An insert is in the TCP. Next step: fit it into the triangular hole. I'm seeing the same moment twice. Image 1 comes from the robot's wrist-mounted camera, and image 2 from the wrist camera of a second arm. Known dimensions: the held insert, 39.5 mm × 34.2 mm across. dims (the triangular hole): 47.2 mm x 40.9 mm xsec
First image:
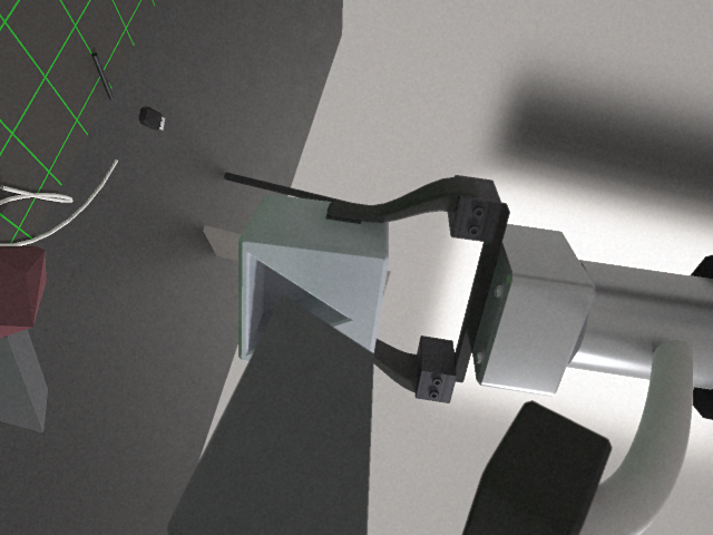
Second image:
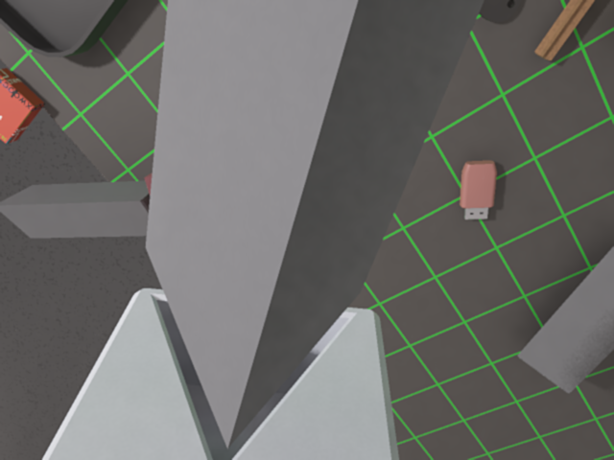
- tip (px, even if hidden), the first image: [312, 345]
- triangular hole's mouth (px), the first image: [281, 311]
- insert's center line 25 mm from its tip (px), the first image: [301, 382]
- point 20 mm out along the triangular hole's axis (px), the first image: [272, 340]
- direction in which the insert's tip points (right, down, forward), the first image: [0.05, -0.32, 0.95]
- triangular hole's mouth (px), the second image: [244, 348]
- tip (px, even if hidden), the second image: [248, 319]
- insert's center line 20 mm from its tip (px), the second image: [275, 215]
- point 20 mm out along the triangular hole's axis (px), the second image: [245, 276]
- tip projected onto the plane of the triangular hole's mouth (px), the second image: [245, 410]
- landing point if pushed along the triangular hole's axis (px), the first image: [319, 310]
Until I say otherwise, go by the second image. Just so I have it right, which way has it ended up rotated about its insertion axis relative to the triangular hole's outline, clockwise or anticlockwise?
Anticlockwise
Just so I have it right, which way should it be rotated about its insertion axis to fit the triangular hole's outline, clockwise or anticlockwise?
Clockwise
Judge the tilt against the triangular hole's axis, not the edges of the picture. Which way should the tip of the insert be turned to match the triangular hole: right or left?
Right
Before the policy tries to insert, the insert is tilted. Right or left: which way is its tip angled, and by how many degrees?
Left, 10 degrees
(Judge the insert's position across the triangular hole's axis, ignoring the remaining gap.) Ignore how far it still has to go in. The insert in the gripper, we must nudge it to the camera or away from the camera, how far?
Away from the camera, 15.4 mm.
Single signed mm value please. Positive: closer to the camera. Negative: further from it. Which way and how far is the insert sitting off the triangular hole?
15.4
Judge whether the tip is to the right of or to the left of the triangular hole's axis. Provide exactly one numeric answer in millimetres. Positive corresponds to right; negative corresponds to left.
0.6
